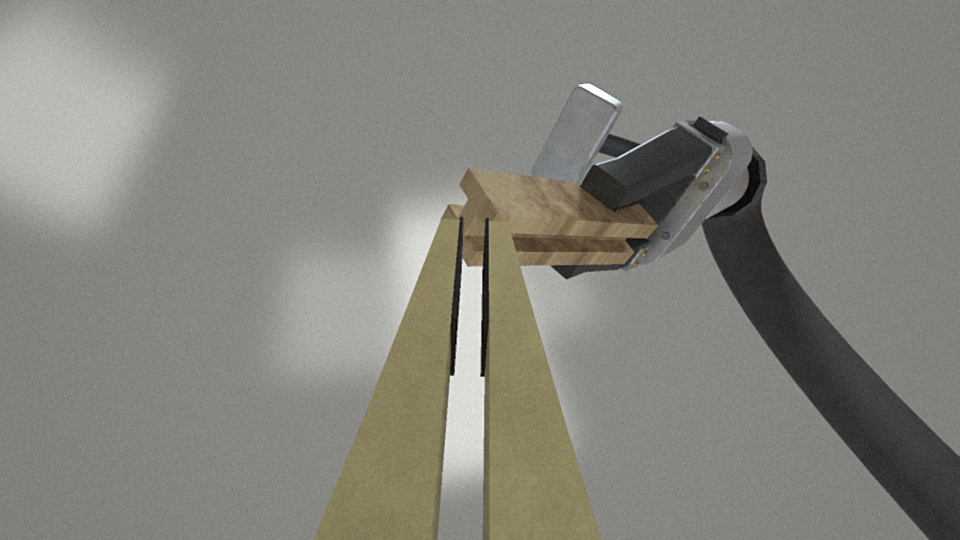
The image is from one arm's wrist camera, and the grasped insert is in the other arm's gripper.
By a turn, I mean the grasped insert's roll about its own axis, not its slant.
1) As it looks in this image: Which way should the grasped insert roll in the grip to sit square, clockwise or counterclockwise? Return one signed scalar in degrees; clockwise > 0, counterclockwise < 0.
-6
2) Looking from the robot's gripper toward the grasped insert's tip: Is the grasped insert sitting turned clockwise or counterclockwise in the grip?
Counterclockwise
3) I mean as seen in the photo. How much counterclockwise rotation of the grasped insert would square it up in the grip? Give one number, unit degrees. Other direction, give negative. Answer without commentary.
+6
